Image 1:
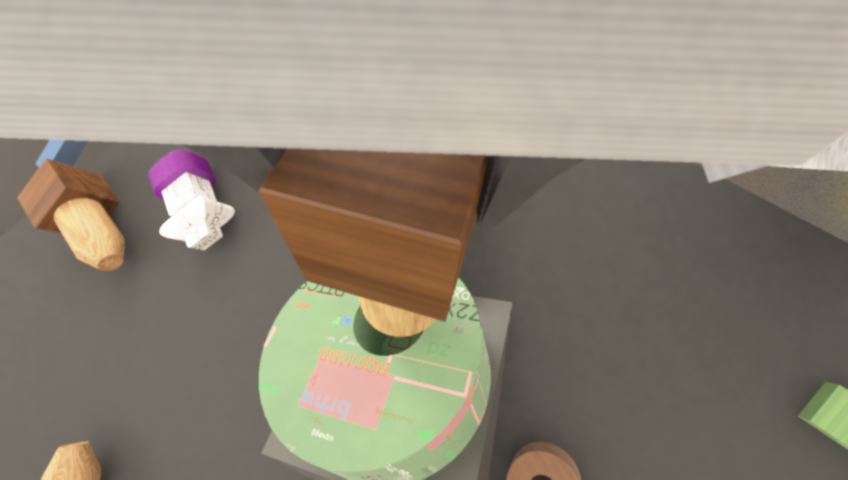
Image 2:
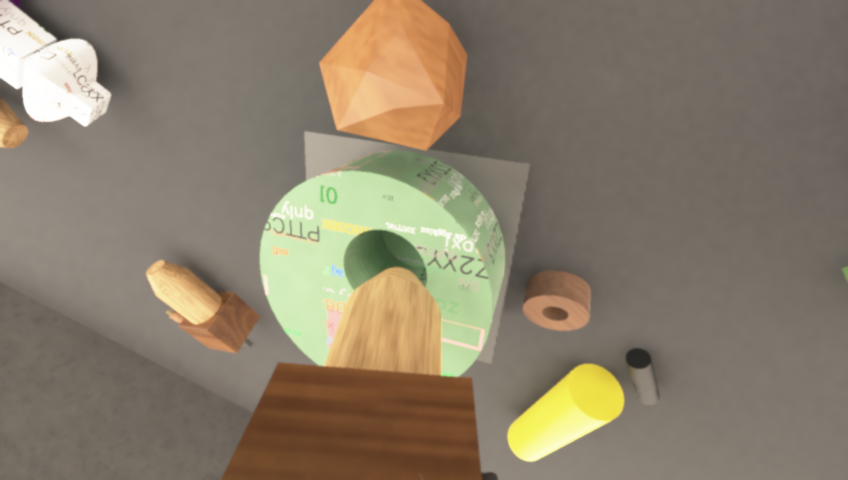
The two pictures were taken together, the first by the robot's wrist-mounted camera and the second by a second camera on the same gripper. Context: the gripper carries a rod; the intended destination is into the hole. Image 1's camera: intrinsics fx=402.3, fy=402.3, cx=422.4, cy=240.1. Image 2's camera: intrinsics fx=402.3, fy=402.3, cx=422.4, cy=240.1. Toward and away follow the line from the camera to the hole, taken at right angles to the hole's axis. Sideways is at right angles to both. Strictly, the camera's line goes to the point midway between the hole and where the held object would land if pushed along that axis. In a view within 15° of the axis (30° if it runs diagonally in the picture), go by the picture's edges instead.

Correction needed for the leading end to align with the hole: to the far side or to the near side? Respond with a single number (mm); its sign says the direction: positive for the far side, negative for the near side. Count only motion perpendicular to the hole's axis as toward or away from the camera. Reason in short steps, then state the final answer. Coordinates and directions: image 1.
Image 1: leading end at (402, 314), hole at (389, 318)
Image 2: leading end at (397, 286), hole at (384, 271)
Let g be the gap along the axis, d the offset away from image 1's camera, and s the offset to the right in image 1
s ≈ 4.8 mm
In image 1 it looks -1.0 mm out along the axis: 0.53 g + 0.85 d - 0.03 s = -1.0
In image 2 it looks 0.7 mm out along the axis: 0.58 g - 0.15 d - 0.8 s = 0.7
Solving: g = 6.5 mm, d = -5.1 mm
Final answer: 5.1
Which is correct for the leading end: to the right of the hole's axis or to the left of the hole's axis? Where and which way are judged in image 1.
Right
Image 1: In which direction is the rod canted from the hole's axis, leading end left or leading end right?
Left
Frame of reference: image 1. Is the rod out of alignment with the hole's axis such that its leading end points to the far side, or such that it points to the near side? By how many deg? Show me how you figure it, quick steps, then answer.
Leading end at (402, 314)
50 mm back along its center line: (397, 239)
If it were straight, that would be at (351, 221)
The difference has a component of 33.5 px to the near side
At about 2.94 px/mm, that's 33.5 / 2.94 = 11.4 mm
Its rear end leans asin(11.4 / 50) = 13° that way, so its leading end points to the far side
Final answer: Far side, 13°
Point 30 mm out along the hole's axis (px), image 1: (362, 274)
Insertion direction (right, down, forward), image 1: [0.22, 0.61, 0.77]
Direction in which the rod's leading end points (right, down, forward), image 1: [-0.02, 0.51, 0.86]
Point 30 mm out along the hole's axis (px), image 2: (338, 324)
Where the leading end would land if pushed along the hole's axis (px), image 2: (405, 276)
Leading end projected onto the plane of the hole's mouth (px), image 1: (407, 322)
